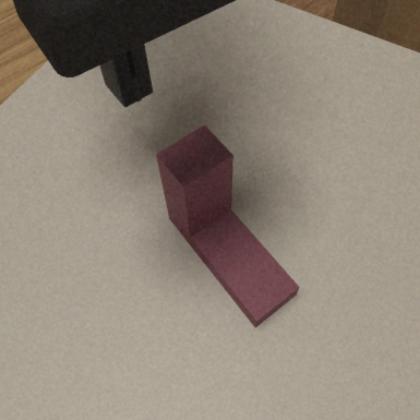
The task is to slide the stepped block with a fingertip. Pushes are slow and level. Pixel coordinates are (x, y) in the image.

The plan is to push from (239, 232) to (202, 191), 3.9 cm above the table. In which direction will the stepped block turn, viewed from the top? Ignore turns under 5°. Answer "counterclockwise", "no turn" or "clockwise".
no turn
